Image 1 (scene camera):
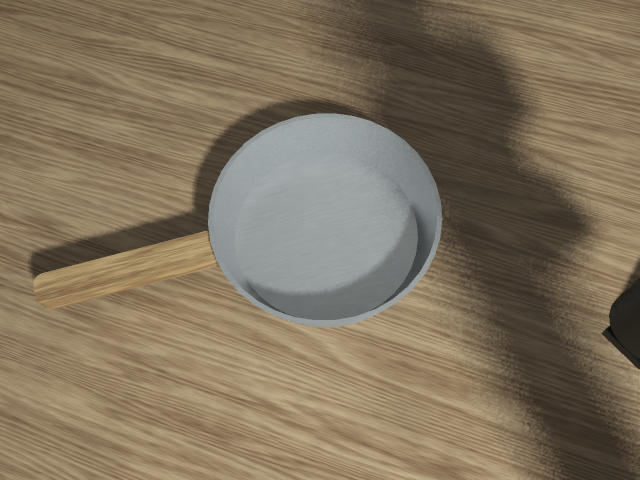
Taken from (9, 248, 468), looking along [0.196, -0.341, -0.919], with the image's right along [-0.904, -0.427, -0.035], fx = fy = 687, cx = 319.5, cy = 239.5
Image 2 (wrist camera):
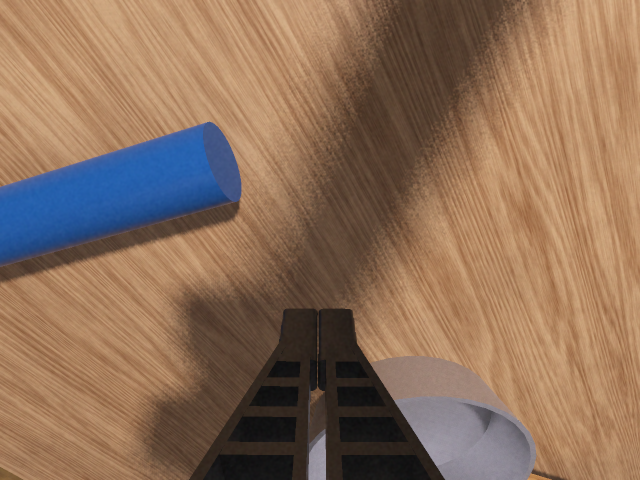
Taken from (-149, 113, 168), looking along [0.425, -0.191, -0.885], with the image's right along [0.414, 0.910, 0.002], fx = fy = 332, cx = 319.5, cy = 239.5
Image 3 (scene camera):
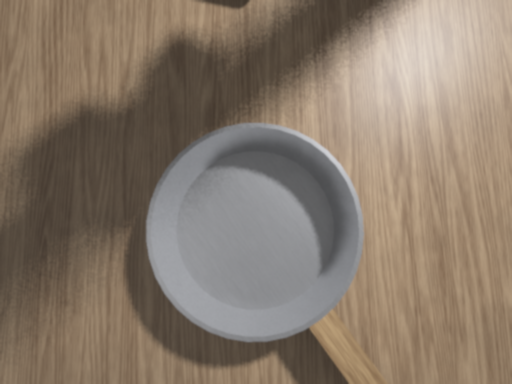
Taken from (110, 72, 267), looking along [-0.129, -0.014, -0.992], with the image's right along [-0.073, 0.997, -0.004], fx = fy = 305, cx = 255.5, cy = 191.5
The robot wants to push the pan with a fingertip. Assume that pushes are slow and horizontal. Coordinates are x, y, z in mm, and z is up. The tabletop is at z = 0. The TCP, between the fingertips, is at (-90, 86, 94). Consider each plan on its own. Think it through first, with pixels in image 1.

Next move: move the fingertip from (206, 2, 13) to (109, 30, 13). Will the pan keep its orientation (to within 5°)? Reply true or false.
Center of mass: (313, 231)
Path: (247, 109) to (344, 183)
Looking along the push, its line passes 44 mm left of the center of mass.
Pushing on the left turns it clockwise.
Answer: false

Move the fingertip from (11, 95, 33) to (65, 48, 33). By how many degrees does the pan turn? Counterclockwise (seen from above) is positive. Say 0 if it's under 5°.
Center of mass: (313, 231)
Path: (438, 302) to (391, 213)
Looking along the push, its line passes 52 mm right of the center of mass.
Pushing on the right turns it counterclockwise.
Answer: 21

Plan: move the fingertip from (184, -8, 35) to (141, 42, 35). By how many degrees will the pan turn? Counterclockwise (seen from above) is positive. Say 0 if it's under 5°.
Center of mass: (313, 231)
Path: (276, 92) to (297, 166)
Looking along the push, its line passes 1 mm left of the center of mass.
That leaves almost no lever to turn it.
Answer: 0

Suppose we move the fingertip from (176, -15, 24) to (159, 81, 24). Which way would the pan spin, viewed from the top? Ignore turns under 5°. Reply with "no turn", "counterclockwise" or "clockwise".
Center of mass: (313, 231)
Path: (289, 97) to (252, 207)
Looking along the push, its line passes 46 mm right of the center of mass.
Pushing on the right turns it counterclockwise.
Answer: counterclockwise

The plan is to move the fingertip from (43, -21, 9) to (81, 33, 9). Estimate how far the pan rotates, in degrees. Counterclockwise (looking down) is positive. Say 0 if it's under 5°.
Center of mass: (313, 231)
Path: (451, 162) to (377, 202)
Looking along the push, its line passes 2 mm left of the center of mass.
That leaves almost no lever to turn it.
Answer: 0
